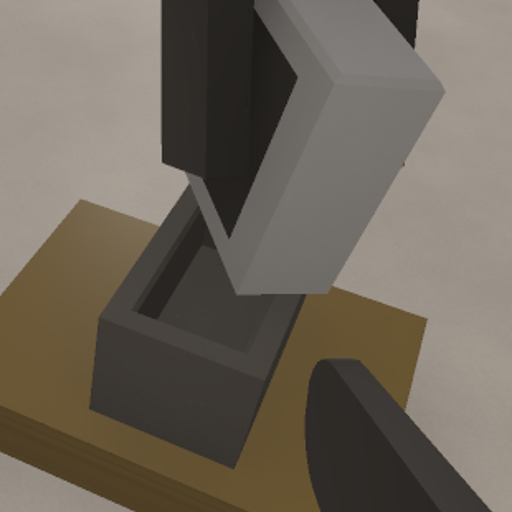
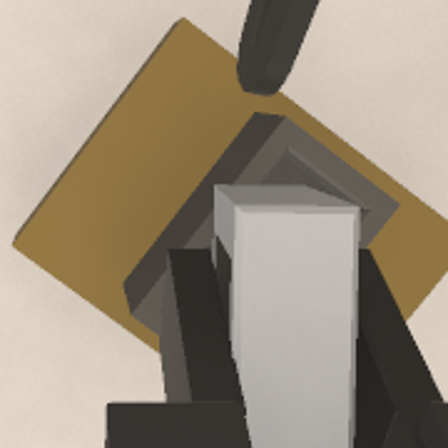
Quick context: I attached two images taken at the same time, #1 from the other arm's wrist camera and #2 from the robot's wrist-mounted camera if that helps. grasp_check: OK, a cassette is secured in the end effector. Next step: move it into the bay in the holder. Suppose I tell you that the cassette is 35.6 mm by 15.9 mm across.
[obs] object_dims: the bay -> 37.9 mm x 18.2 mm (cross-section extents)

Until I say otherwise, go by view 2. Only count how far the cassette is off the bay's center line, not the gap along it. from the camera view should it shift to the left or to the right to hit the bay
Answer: to the right

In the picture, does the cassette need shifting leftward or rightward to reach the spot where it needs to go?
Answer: It needs shifting rightward.

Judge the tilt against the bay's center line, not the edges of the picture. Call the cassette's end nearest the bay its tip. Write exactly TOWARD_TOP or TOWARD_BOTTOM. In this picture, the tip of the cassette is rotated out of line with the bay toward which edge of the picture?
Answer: TOWARD_BOTTOM

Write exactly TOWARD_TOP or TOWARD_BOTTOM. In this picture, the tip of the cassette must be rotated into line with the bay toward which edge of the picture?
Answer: TOWARD_TOP

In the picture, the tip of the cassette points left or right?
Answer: right

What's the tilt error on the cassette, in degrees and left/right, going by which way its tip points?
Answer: 6° right

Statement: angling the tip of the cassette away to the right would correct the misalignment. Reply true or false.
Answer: false

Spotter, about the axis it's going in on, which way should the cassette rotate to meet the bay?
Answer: Clockwise

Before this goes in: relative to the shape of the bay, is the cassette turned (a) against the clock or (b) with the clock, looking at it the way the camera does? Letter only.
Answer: a

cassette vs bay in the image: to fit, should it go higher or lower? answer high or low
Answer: high
